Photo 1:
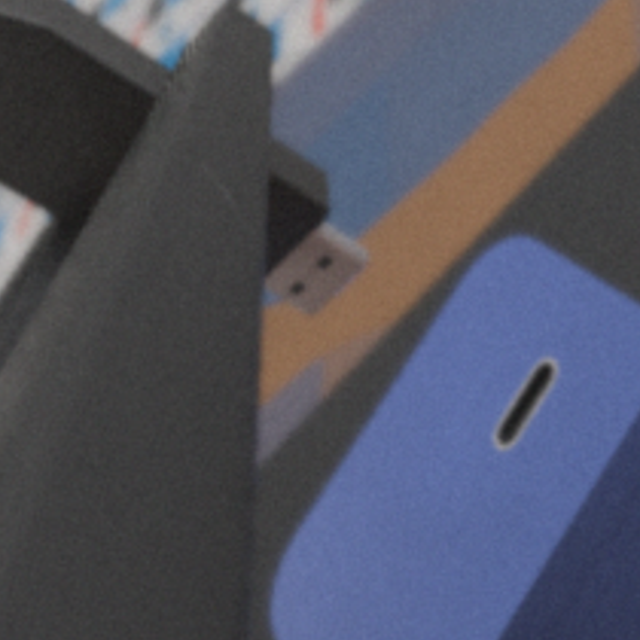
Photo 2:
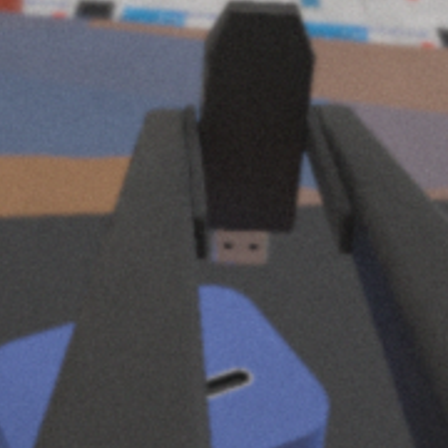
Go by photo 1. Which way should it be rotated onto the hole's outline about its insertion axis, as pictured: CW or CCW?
CCW

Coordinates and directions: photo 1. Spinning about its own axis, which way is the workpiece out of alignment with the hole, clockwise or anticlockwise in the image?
It's out clockwise.
